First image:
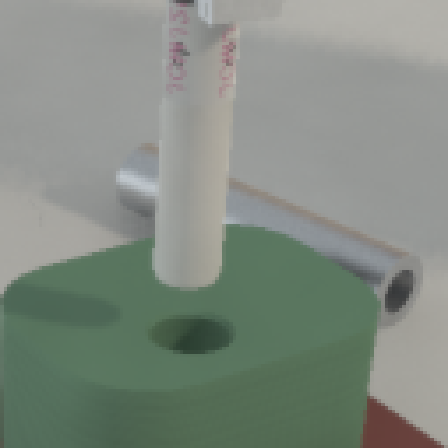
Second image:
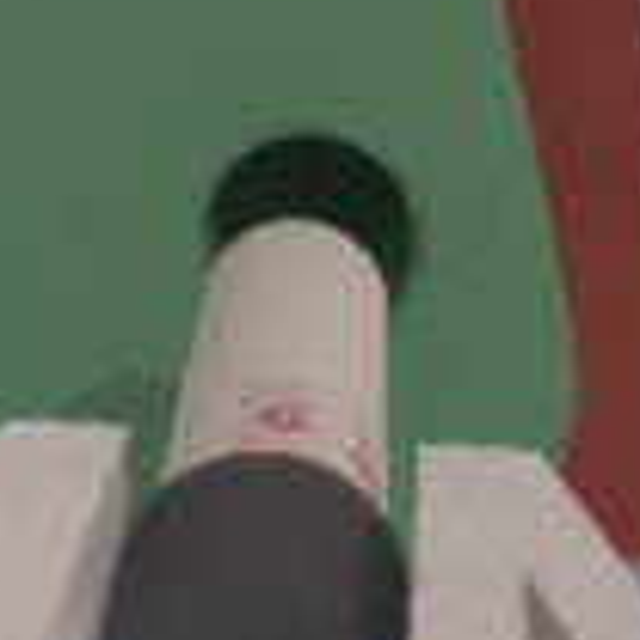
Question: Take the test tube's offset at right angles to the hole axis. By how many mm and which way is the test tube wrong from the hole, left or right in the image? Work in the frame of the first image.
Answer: 1.0 mm left

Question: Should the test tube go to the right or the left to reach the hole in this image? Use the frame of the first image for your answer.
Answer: The right
